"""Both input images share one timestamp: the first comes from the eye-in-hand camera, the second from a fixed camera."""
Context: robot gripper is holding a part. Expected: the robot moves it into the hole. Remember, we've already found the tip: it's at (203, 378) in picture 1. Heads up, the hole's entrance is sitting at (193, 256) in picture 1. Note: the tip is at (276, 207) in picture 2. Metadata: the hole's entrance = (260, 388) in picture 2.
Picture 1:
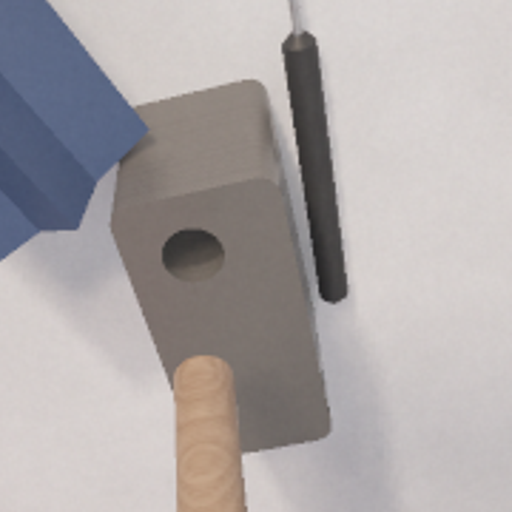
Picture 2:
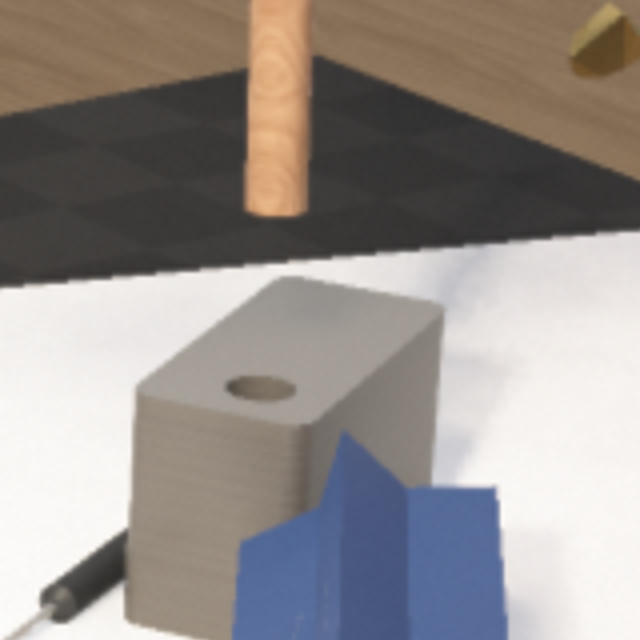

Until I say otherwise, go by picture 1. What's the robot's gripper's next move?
Swing the part's rear end 2 degrees left, pivoting on its tip. Move the part 1.8 mm left and 3.8 mm toward the camera. Then push it straight in.
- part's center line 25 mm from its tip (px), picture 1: (211, 496)
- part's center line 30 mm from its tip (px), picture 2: (281, 24)
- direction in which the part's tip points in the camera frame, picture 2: [0.04, 0.94, 0.33]
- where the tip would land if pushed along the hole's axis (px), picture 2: (266, 379)
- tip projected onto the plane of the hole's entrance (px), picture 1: (203, 274)
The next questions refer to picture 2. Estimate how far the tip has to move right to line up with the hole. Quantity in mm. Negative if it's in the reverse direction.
-0.8
